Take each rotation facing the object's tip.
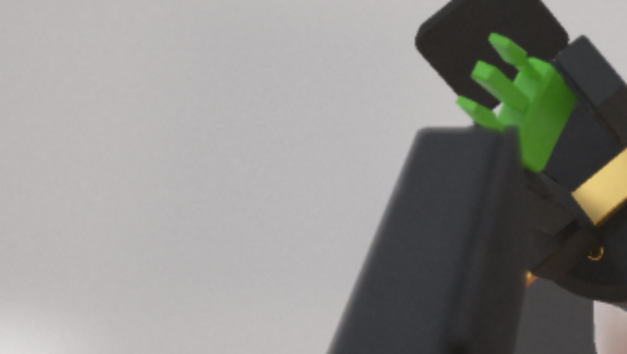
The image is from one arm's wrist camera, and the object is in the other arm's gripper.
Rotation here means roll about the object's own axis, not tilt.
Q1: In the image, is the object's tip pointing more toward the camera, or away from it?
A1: Toward

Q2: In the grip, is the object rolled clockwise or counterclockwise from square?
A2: Counterclockwise
